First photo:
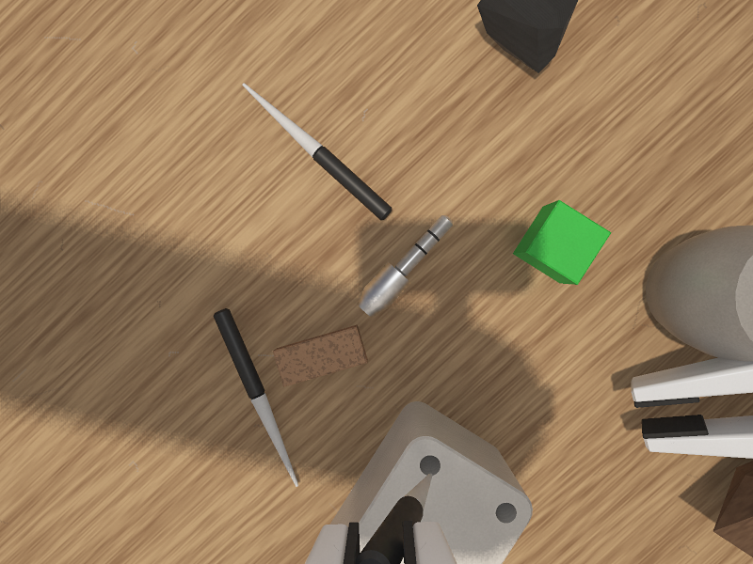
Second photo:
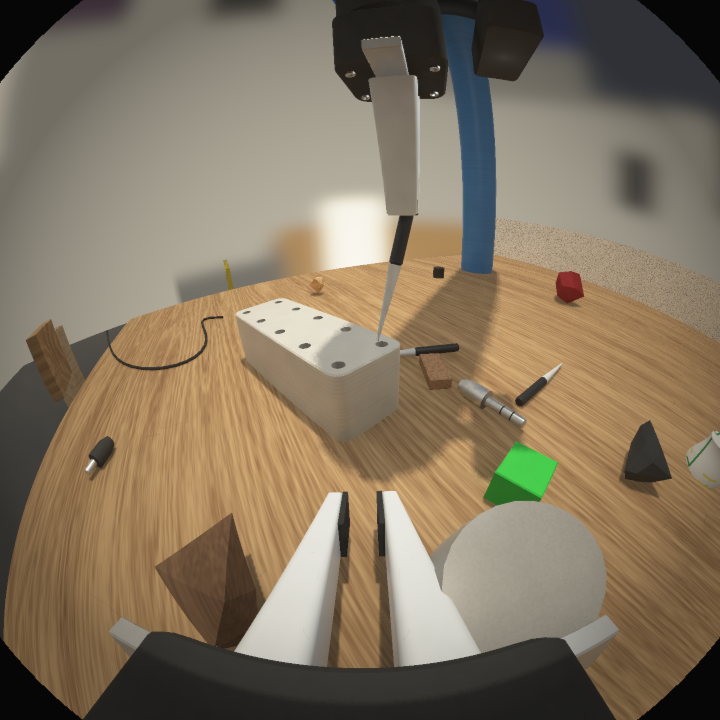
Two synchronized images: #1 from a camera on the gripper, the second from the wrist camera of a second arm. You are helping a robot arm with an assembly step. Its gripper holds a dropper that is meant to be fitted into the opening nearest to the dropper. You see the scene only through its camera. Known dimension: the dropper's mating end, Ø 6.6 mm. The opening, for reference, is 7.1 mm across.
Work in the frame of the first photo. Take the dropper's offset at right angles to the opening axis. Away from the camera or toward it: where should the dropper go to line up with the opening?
Toward it
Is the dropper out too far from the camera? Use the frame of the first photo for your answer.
Yes
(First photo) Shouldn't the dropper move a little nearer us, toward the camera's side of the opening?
Yes
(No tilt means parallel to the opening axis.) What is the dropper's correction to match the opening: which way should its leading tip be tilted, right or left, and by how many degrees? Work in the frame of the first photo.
Left, 10 degrees
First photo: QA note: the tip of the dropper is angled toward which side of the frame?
Right
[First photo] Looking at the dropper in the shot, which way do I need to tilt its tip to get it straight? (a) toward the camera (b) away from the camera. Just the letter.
a
